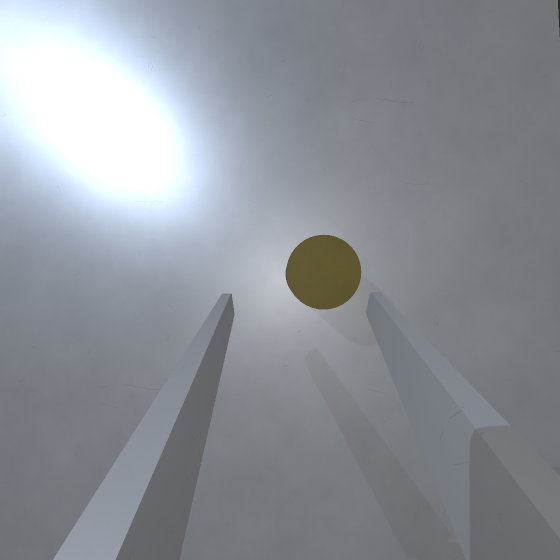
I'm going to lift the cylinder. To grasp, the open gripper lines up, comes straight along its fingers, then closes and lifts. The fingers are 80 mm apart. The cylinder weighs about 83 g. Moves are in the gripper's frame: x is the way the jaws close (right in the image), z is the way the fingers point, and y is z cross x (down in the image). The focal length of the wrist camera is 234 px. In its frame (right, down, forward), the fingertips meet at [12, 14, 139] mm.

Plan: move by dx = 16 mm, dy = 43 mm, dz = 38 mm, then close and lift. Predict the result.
The fingers miss it, and close on air.

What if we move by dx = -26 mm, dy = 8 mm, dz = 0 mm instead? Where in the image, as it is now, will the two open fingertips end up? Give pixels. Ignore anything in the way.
[192, 314] and [323, 313]

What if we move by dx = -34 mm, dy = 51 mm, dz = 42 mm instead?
[209, 322] and [302, 322]
